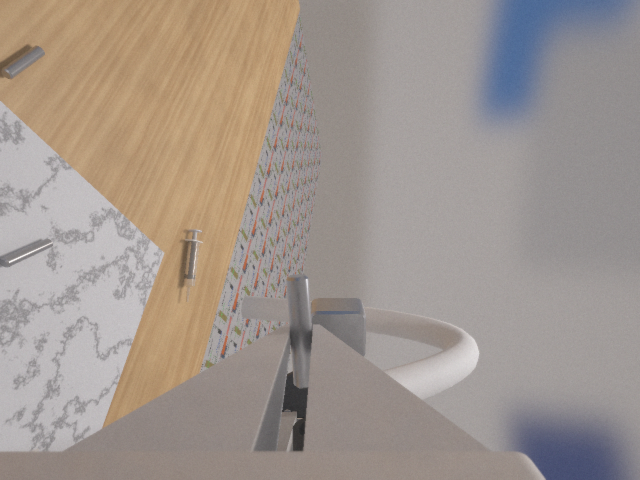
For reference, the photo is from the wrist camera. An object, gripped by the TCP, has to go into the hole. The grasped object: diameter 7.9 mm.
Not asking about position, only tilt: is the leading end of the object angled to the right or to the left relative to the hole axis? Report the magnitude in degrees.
Right, 3°

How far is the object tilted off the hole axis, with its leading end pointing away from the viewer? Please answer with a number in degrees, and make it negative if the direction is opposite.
-3

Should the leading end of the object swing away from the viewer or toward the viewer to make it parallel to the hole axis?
Away

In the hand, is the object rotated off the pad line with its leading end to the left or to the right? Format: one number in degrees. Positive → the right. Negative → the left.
4
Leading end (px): (304, 384)
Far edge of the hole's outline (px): (312, 420)
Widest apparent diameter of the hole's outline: 28 px
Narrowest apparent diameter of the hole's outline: 18 px
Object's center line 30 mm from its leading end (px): (298, 301)
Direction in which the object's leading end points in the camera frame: [0.07, 0.99, 0.09]
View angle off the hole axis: 54°
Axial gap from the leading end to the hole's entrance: 18 mm
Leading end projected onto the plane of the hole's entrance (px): (306, 431)
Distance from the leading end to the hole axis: 3 mm
